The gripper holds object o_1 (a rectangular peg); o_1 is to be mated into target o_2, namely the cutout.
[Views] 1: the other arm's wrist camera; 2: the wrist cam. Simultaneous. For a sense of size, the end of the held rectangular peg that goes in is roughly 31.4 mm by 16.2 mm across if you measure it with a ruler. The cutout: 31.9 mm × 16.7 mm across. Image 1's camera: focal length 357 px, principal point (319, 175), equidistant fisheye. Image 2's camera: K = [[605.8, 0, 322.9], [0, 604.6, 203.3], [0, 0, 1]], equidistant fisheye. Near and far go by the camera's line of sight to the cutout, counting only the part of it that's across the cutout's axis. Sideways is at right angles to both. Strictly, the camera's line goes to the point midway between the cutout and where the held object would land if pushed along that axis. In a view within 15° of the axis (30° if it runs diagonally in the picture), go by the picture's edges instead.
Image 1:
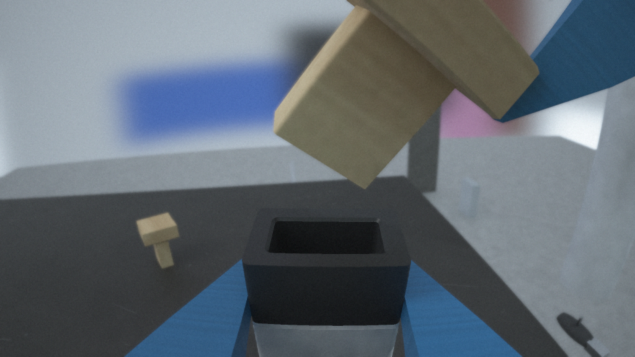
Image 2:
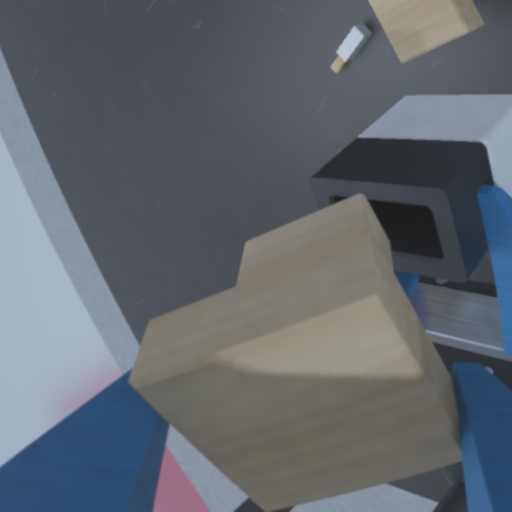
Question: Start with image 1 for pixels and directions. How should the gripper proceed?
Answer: Tilt the rectangular peg's tail end 37 degrees left and 2 degrees farther from the camera, pivoting on its leading end. Turn it 8 degrees clockwise, as seen from its tail end. Shift the rectangular peg 2.0 mm right and 10.8 mm closer to the camera. Then slide it straight in.

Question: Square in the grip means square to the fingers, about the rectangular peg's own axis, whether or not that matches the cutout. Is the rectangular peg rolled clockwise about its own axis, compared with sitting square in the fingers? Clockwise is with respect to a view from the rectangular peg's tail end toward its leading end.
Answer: no
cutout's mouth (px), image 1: (326, 234)
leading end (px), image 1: (319, 149)
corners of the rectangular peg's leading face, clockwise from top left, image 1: (274, 110), (356, 162), (366, 190), (273, 133)
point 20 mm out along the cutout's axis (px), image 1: (327, 170)
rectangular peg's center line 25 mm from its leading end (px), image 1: (375, 81)
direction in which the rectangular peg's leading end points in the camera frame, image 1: [-0.60, 0.71, 0.37]
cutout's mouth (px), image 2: (385, 228)
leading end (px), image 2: (317, 243)
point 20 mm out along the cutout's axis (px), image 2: (341, 275)
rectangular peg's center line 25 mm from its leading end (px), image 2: (314, 313)
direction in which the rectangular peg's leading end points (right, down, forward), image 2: [0.02, -0.52, 0.86]
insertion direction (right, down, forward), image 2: [0.59, -0.55, 0.59]
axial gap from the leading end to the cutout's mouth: 21.8 mm
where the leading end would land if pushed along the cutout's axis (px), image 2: (367, 194)
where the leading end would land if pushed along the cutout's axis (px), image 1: (320, 214)
